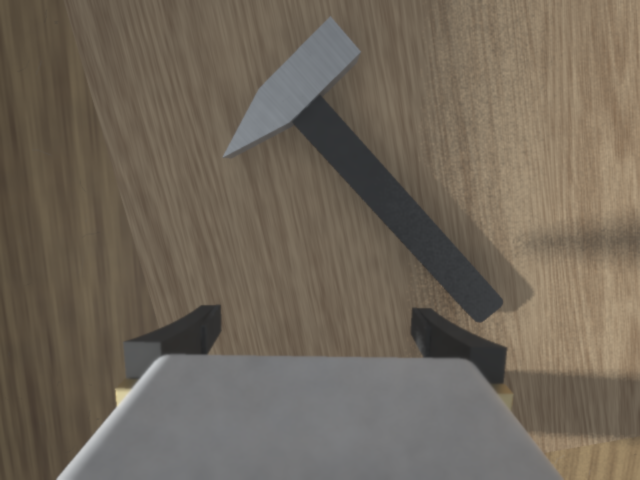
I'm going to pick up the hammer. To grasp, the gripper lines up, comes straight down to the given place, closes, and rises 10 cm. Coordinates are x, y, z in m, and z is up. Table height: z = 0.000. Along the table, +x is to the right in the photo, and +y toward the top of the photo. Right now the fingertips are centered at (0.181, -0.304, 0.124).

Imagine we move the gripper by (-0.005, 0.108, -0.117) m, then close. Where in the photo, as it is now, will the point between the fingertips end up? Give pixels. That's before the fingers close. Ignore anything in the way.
(308, 99)

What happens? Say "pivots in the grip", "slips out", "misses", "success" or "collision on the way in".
success
